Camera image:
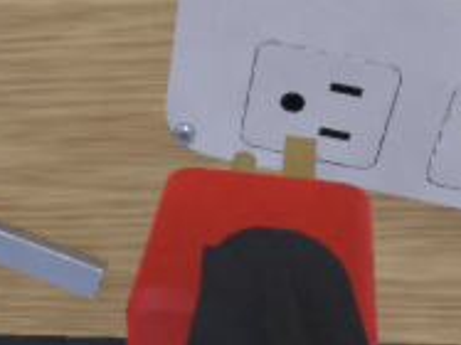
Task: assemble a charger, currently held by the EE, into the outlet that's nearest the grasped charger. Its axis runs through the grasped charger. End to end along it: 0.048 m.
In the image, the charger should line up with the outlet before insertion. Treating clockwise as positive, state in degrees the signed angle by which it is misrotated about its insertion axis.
-6°
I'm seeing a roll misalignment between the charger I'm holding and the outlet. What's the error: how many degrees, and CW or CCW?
6° CCW
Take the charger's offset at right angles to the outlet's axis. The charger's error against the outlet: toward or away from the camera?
Toward
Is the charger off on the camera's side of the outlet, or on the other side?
the camera's side
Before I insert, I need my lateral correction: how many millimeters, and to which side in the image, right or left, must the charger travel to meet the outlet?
7.9 mm, right
